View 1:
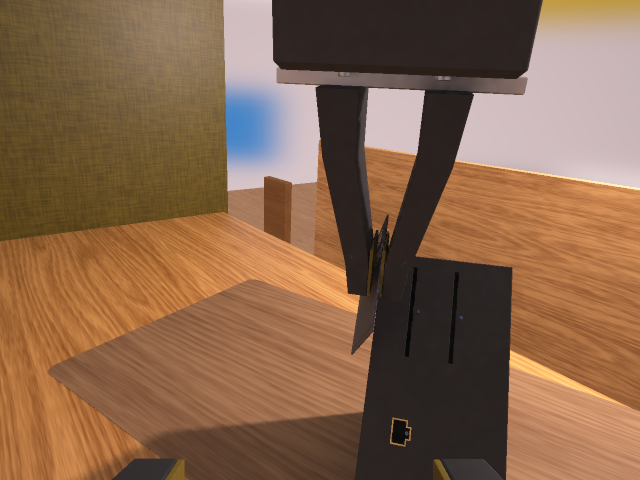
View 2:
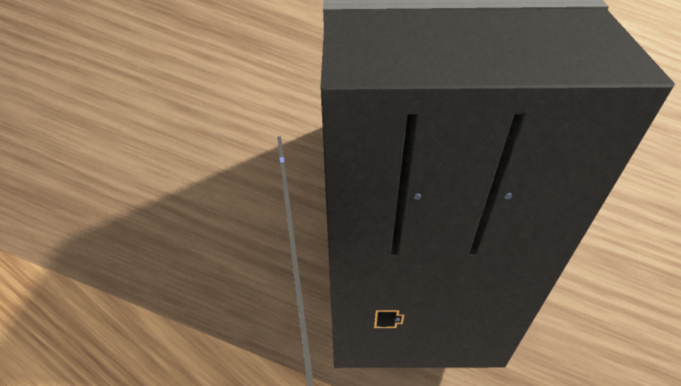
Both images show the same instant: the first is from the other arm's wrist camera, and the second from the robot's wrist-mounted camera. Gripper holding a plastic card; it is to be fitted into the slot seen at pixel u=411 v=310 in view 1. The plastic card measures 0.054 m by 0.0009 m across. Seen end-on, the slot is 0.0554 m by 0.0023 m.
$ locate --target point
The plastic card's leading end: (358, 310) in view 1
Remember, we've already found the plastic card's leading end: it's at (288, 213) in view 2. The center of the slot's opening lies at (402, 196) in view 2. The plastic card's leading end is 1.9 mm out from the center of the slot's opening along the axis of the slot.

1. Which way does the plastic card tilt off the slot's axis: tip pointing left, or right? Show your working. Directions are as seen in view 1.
Tip at (358, 310)
50 mm back along its center line: (369, 290)
If it were straight, that would be at (351, 294)
The difference has a component of 17.6 px right
At about 1.95 px/mm, that's 17.6 / 1.95 = 9.0 mm
Its back end leans asin(9.0 / 50) = 10° that way, so its tip points left
Answer: Left
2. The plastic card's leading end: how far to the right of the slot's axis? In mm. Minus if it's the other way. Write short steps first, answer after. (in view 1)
Tip at (358, 310), slot at (411, 310)
Gap along the axis ≈ 1.9 mm
Pushed straight in, it lands at (358, 311)
Its miss has a component of 52.9 px left
Scale that way ≈ 1.63 px/mm
Offset = 52.9 / 1.63 = 32.5 mm
Answer: -32.5
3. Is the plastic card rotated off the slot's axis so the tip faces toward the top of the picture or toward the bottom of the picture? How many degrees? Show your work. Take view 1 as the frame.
Tip at (358, 310)
50 mm back along its center line: (369, 290)
If it were straight, that would be at (351, 294)
The difference has a component of 3.1 px toward the top of the picture
At about 1.92 px/mm, that's 3.1 / 1.92 = 1.6 mm
Its back end leans asin(1.6 / 50) = 2° that way, so its tip points toward the bottom of the picture
Answer: Down, 2 degrees
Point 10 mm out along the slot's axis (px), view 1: (412, 307)
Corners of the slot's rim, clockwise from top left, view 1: (413, 267), (417, 267), (408, 356), (404, 356)
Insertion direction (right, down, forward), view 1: [0.15, 0.33, 0.93]
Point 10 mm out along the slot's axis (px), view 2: (405, 223)
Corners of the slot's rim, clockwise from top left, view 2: (407, 115), (417, 115), (398, 255), (391, 255)
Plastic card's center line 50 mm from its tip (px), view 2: (309, 384)
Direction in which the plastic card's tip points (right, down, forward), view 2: [-0.17, -0.66, 0.73]
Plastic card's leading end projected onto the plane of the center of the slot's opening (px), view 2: (288, 208)
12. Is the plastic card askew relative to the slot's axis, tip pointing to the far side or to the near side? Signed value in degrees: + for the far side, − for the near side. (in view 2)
4
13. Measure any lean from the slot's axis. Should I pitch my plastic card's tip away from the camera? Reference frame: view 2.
No.
